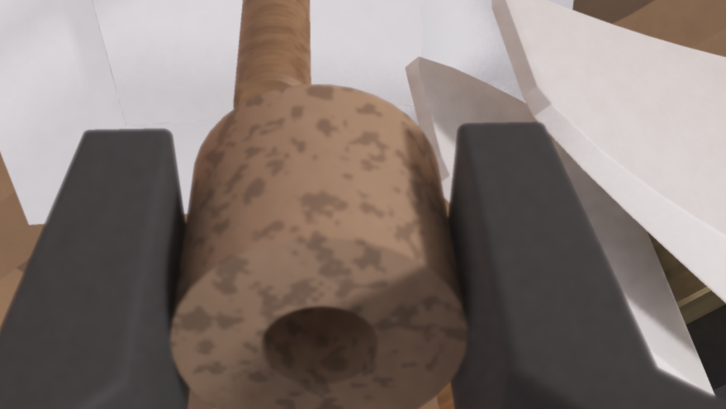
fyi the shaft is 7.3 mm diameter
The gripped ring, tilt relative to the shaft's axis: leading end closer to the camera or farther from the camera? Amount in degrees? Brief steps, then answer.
Leading end at (316, 186)
10 mm back along its center line: (318, 270)
If it were straight, that would be at (318, 271)
The difference has a component of 1.3 px closer to the camera
At about 9.4 px/mm, that's 1.3 / 9.4 = 0.1 mm
Its rear end leans asin(0.1 / 10) = 1° that way, so its leading end points farther from the camera
Answer: Farther, 1°
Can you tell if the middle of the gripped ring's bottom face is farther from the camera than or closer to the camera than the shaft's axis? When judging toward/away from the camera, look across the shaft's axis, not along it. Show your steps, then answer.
Leading end at (316, 186), shaft at (272, 108)
Gap along the axis ≈ 12.1 mm
Pushed straight on, it lands at (314, 102)
Its miss has a component of 7.2 px closer to the camera
Scale that way ≈ 8.88 px/mm
Offset = 7.2 / 8.88 = 0.8 mm
Answer: Closer
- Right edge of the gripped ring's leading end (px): (438, 187)
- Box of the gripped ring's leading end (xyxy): [192, 82, 437, 273]
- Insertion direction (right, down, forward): [-0.03, -0.67, 0.74]
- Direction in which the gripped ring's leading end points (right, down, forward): [-0.04, -0.66, 0.75]
